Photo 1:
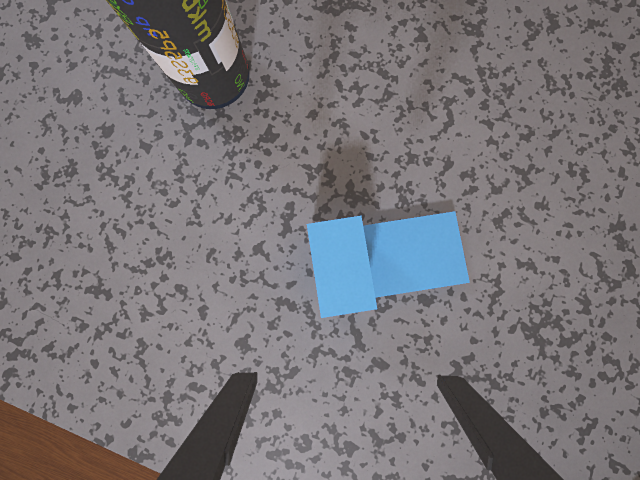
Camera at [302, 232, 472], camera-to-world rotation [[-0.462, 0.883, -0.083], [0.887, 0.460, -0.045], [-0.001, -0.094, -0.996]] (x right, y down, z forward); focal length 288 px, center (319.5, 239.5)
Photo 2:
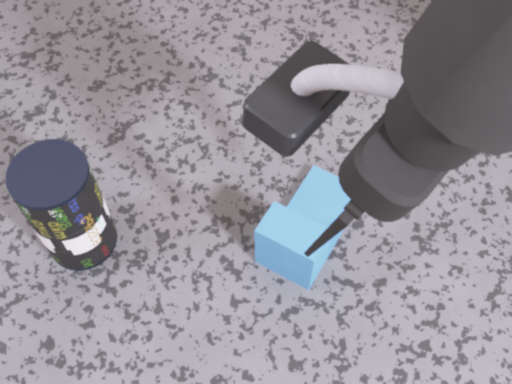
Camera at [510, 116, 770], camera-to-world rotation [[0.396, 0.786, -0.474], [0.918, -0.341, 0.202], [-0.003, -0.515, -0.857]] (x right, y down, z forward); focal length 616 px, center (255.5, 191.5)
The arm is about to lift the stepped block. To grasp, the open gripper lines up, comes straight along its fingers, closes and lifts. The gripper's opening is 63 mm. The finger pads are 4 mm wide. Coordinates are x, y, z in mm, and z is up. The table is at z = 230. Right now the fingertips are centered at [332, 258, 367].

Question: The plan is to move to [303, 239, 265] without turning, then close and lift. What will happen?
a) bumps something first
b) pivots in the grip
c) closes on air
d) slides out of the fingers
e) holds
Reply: e

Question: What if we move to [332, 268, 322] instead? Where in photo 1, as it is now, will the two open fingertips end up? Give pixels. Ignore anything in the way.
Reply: [293, 352] and [418, 354]

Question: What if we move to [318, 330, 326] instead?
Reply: [419, 388] and [549, 390]

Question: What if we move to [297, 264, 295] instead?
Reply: [319, 282] and [423, 284]

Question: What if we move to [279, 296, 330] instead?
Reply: [394, 285] and [523, 287]
